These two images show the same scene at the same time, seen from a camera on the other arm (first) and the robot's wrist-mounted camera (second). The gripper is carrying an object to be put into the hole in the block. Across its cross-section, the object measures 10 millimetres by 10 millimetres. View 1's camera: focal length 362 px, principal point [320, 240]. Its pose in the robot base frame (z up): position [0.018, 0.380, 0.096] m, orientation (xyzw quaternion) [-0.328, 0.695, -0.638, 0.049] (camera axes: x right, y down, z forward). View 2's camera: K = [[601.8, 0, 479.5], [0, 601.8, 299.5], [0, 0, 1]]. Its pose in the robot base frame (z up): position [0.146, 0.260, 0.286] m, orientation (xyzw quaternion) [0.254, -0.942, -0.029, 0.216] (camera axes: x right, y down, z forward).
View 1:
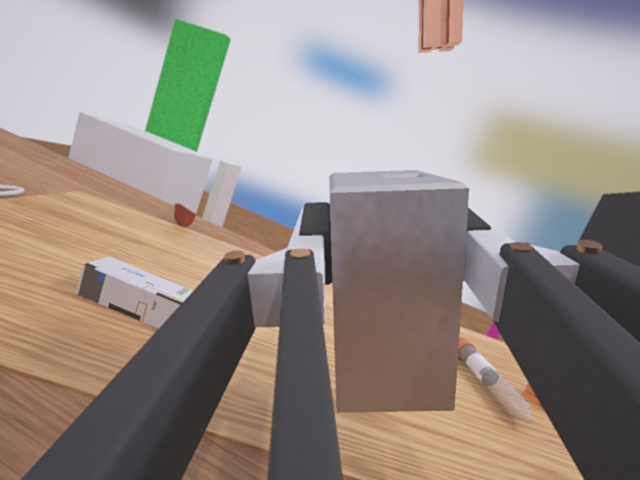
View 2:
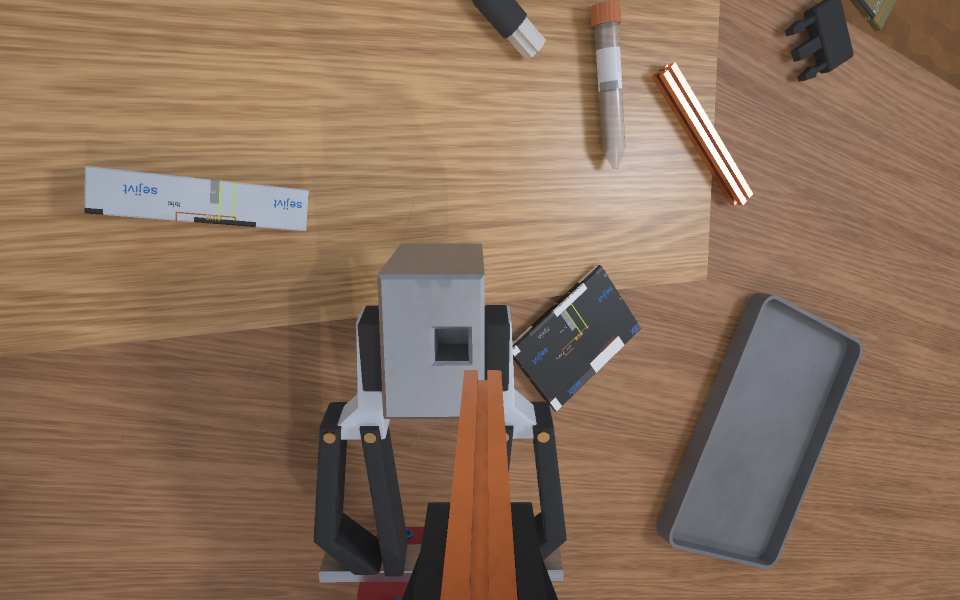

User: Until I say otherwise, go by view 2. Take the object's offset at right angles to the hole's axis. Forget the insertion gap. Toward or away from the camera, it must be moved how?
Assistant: Away from the camera
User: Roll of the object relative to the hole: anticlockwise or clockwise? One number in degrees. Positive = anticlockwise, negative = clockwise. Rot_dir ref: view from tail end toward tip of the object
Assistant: 0
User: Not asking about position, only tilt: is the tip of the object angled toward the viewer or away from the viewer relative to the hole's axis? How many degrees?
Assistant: Away, 1°
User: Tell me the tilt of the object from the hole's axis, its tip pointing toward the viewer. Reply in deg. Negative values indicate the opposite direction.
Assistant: -1
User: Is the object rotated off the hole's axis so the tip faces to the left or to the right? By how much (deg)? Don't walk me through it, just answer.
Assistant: Right, 1°
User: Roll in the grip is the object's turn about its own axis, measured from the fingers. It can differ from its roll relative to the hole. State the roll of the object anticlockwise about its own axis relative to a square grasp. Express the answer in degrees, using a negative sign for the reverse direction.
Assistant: 0
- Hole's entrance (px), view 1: [403, 175]
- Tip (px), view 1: [439, 47]
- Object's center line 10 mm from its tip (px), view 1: [439, 10]
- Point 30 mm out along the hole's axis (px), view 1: [405, 74]
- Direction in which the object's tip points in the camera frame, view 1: [0.06, 0.97, 0.23]
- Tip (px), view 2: [482, 387]
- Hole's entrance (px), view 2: [451, 346]
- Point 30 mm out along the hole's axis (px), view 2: [447, 379]
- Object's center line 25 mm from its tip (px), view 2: [482, 426]
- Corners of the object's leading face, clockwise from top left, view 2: [464, 370], [501, 370], [500, 404], [464, 404]
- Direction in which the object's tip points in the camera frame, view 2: [0.01, -0.23, 0.97]
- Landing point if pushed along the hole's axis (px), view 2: [481, 344]
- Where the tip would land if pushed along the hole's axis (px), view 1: [433, 174]
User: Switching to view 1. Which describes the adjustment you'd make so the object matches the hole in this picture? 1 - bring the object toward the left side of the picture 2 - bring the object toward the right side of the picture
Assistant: 1
